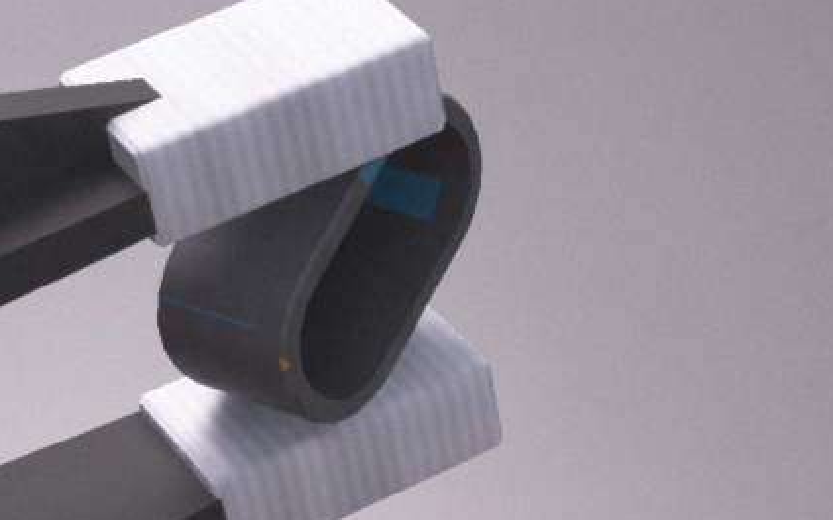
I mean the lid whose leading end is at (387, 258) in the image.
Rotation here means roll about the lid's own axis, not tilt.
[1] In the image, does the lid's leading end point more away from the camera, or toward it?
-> toward
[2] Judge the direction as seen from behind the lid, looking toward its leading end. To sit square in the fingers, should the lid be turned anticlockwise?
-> yes
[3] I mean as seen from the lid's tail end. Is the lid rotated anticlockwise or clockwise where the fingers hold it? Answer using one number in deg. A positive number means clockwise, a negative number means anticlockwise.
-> 26
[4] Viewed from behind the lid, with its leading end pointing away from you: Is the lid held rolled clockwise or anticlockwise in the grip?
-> clockwise
